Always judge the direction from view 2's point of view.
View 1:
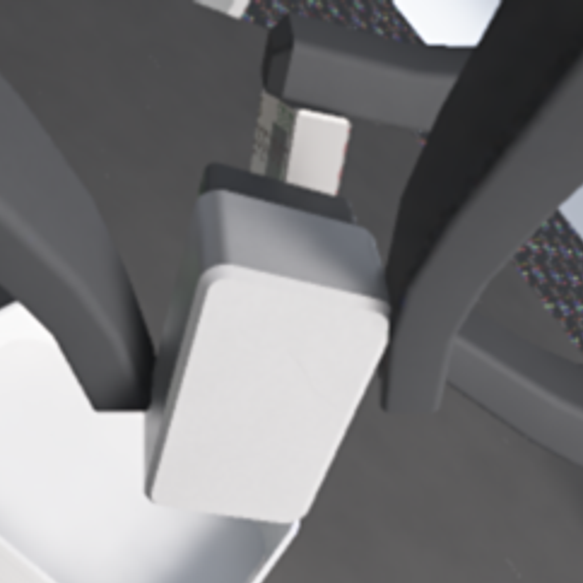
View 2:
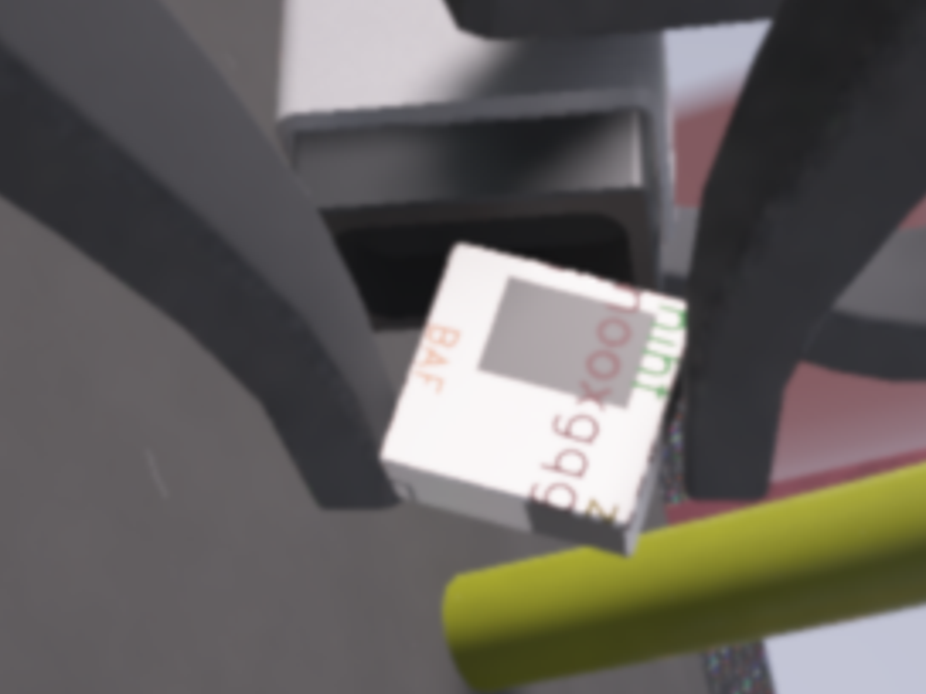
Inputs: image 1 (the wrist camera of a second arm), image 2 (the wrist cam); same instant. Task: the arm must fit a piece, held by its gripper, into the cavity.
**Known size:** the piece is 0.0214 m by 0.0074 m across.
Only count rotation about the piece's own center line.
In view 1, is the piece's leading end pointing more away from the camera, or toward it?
Toward
